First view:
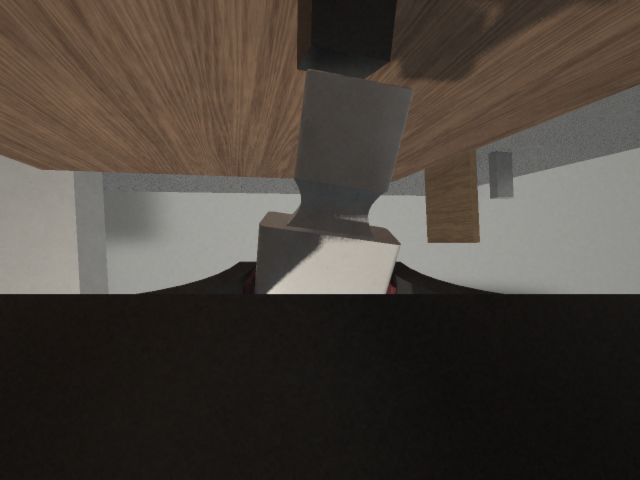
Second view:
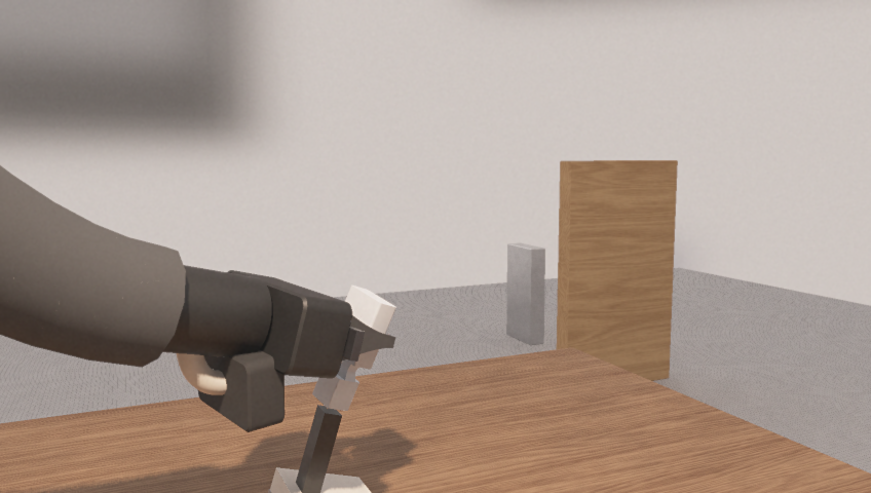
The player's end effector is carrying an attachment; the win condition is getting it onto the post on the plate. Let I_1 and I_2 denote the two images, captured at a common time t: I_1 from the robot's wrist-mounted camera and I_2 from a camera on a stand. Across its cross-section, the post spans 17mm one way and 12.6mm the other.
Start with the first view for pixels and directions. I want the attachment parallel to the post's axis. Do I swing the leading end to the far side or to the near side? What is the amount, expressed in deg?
3° to the far side
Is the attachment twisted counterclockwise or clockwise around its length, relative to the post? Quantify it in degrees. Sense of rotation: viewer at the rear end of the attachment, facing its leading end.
16° counterclockwise
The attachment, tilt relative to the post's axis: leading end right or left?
Right
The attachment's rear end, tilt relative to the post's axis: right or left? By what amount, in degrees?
7° left
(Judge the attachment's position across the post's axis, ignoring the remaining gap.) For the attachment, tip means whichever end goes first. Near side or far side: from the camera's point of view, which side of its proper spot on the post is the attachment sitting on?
Far side
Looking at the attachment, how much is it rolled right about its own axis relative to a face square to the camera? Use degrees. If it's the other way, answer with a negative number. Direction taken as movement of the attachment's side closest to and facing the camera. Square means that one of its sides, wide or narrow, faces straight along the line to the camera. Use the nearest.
7
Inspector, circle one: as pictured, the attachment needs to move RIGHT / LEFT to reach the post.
Left
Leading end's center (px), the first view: (354, 89)
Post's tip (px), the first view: (340, 65)
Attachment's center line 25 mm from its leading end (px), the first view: (335, 196)
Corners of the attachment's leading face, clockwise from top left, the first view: (305, 67), (416, 88), (389, 104), (308, 89)
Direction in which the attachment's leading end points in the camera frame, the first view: [0.15, -0.93, -0.35]
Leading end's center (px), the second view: (329, 402)
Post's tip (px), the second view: (329, 410)
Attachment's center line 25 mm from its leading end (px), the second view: (343, 368)
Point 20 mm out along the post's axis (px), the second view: (338, 381)
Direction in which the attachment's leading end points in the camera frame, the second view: [-0.38, 0.92, 0.04]
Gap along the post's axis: 4.0 mm
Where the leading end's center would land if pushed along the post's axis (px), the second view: (328, 408)
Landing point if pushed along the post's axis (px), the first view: (356, 68)
